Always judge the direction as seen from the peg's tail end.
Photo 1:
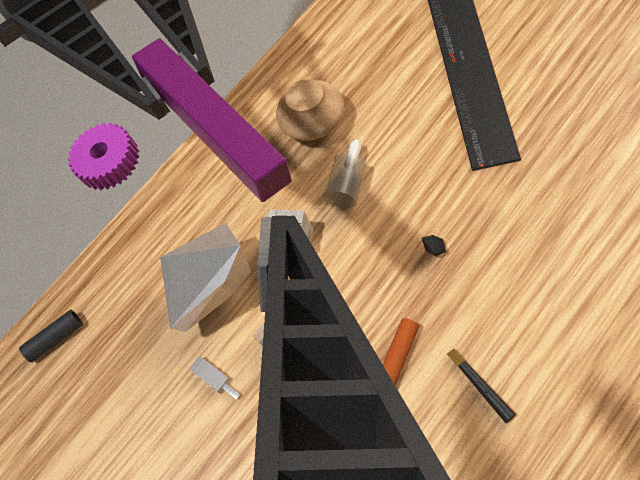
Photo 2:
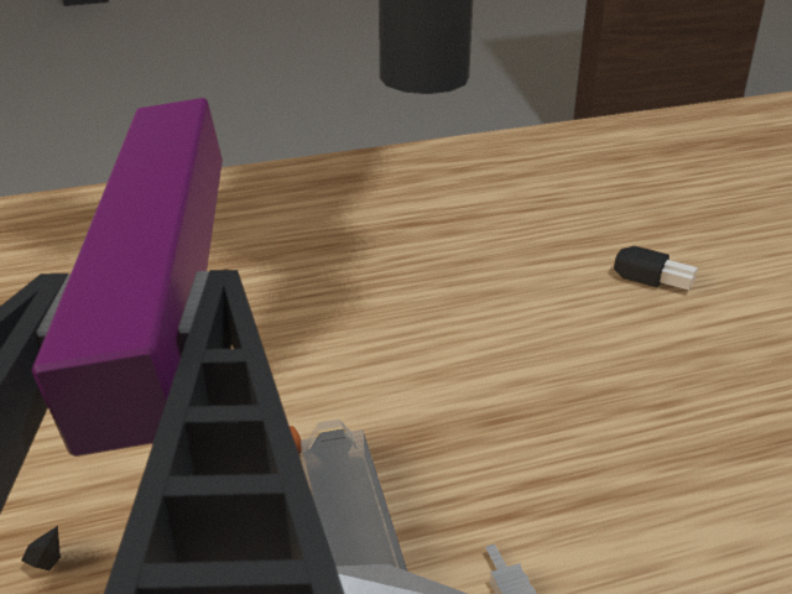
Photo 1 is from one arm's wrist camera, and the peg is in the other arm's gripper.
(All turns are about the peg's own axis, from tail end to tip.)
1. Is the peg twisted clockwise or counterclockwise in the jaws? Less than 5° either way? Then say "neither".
Counterclockwise

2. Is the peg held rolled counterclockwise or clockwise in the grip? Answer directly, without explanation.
Counterclockwise
